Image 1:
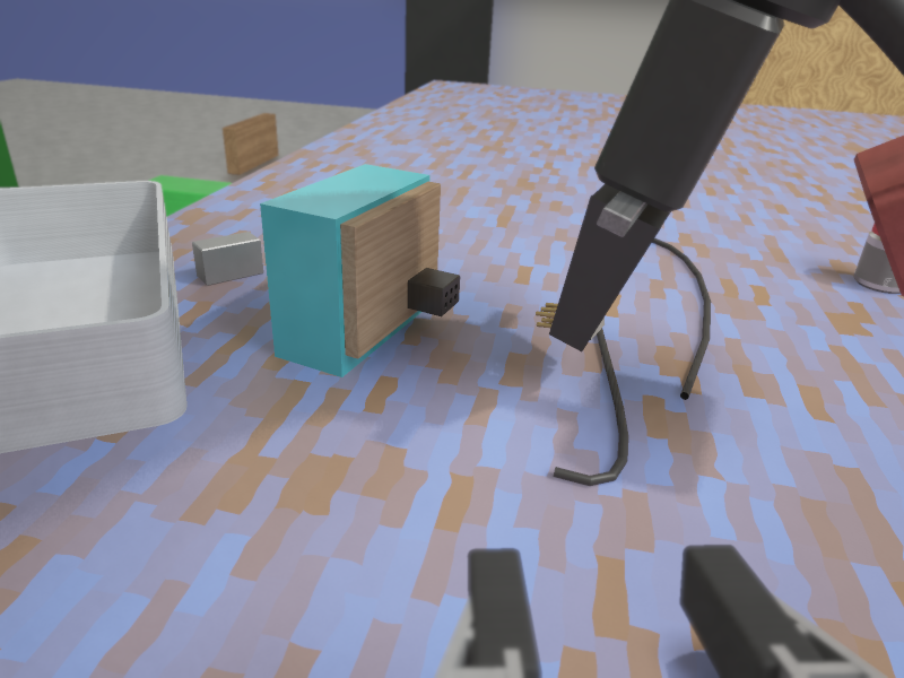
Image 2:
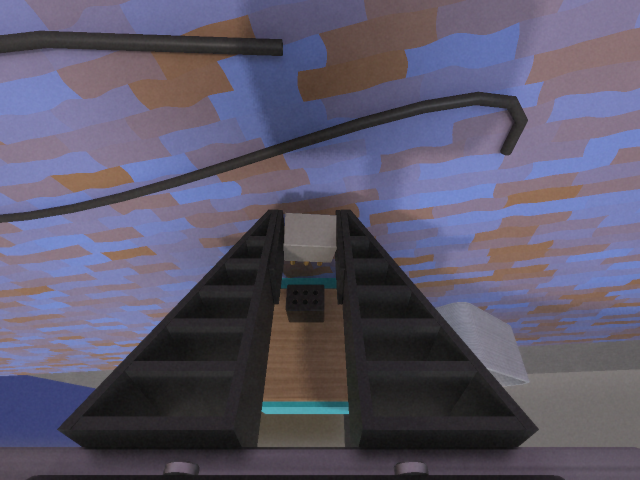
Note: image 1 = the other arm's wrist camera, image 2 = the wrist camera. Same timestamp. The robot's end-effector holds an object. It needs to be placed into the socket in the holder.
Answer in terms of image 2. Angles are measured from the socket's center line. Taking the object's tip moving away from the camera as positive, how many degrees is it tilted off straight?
11°
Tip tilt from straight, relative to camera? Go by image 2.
11° away from the camera.
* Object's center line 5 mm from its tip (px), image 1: (552, 315)
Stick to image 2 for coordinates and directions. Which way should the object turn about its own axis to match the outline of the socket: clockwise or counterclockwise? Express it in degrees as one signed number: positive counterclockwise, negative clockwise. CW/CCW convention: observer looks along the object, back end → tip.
0
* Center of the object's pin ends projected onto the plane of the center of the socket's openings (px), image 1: (449, 292)
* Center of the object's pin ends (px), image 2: (306, 256)
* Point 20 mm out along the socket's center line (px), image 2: (303, 279)
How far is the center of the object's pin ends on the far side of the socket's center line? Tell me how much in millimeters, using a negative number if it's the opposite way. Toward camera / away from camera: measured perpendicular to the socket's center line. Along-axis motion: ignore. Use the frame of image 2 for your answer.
-2.8
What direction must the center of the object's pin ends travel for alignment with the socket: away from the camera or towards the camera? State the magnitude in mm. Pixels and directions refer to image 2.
2.8 mm away
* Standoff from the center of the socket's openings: 44.3 mm
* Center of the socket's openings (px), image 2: (305, 296)
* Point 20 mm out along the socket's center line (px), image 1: (491, 305)
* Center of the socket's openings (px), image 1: (451, 295)
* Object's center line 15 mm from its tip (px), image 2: (308, 241)
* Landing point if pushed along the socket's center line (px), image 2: (309, 301)
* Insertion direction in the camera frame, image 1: [-0.90, -0.24, 0.36]
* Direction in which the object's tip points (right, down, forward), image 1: [-0.85, -0.11, 0.52]
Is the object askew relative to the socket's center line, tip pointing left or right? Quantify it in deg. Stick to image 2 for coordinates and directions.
4° left
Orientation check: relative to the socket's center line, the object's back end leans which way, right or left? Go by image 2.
Right
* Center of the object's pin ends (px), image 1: (541, 314)
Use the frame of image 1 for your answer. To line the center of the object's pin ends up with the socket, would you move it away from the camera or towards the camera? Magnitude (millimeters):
3.0 mm away
